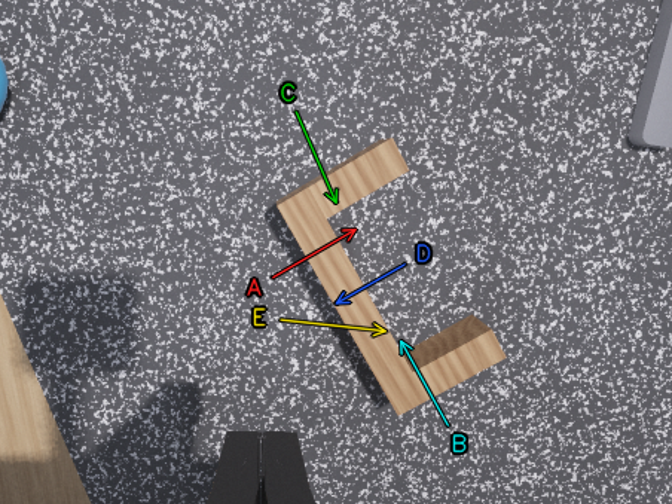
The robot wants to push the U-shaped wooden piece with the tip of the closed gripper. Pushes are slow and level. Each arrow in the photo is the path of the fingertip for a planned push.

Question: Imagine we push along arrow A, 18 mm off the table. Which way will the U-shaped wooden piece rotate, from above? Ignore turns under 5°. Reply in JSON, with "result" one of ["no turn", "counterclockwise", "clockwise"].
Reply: {"result": "clockwise"}
